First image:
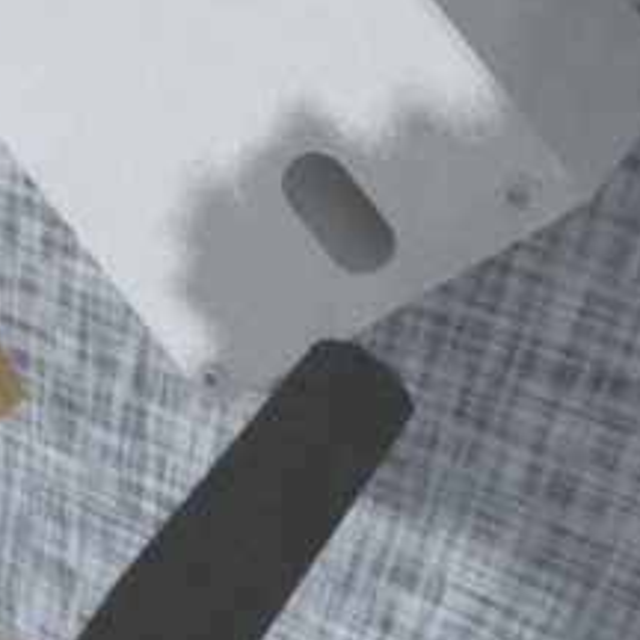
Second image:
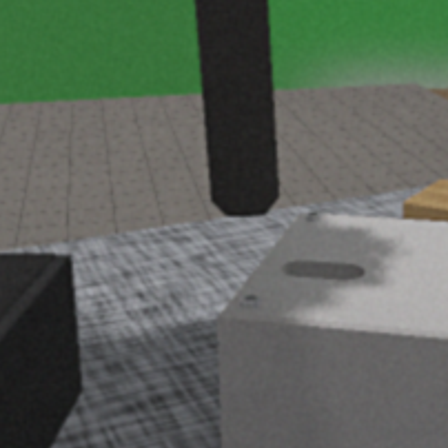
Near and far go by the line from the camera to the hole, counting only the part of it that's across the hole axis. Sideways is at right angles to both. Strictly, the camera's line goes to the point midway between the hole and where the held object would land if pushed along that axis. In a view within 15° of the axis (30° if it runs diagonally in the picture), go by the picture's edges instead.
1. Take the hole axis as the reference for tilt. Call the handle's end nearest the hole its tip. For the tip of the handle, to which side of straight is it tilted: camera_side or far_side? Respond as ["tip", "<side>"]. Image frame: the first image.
["tip", "far_side"]
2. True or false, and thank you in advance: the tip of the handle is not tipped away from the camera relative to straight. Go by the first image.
False
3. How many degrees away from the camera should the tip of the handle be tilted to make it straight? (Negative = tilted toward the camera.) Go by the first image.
-3°
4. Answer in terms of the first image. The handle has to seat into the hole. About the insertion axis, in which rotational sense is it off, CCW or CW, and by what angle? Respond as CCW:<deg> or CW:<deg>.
CCW:15
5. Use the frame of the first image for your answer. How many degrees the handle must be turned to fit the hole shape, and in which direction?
15° clockwise
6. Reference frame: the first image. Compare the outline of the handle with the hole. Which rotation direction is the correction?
Clockwise
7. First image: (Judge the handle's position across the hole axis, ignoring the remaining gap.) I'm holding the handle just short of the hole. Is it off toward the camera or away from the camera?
It's off away from the camera.
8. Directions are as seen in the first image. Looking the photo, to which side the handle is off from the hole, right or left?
Right
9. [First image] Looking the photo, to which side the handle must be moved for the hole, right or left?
Left
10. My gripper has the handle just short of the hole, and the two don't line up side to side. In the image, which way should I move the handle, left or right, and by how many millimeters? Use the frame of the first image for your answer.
Left, 17.7 mm
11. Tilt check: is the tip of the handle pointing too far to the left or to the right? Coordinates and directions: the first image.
left
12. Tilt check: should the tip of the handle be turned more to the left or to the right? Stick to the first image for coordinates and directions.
right
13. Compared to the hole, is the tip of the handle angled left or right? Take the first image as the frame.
Left.
